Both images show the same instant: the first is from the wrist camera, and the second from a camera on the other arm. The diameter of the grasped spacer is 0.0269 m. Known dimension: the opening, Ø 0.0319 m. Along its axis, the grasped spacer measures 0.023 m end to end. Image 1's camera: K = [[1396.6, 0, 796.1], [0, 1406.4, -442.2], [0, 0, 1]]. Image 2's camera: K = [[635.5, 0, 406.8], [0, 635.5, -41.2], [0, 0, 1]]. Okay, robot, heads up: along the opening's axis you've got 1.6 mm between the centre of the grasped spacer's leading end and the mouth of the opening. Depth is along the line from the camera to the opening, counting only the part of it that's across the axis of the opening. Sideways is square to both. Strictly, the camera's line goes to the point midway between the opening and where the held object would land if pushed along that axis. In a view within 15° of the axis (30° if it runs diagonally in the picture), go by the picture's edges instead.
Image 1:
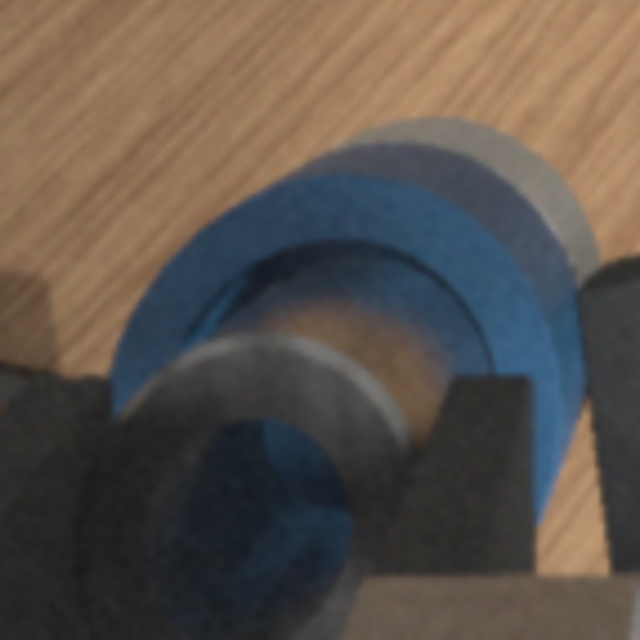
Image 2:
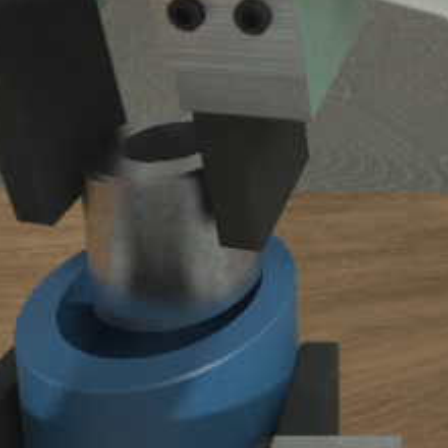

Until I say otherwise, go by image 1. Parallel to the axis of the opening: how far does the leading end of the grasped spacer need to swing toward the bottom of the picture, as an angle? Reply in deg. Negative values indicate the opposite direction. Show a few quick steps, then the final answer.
Leading end at [348, 416]
20 mm back along its center line: [265, 513]
If it were straight, that would be at [270, 512]
The difference has a component of 0.3 px toward the bottom of the picture
At about 14.68 px/mm, that's 0.3 / 14.68 = 0.0 mm
Its rear end leans asin(0.0 / 20) = 0° that way
So: 0

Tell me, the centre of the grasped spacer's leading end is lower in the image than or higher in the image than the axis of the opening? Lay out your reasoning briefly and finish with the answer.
Leading end at [348, 416], opening at [328, 425]
Gap along the axis ≈ 1.6 mm
Pushed straight in, it lands at [353, 410]
Its miss has a component of 15.2 px toward the top of the picture
Scale that way ≈ 12.13 px/mm
Offset = 15.2 / 12.13 = 1.3 mm
So: Higher
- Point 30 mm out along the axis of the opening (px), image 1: [194, 584]
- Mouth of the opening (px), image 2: [165, 285]
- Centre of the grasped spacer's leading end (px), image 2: [181, 273]
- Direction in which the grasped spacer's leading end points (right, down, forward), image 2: [0.02, 0.99, 0.14]
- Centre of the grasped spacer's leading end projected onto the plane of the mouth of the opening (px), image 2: [181, 282]
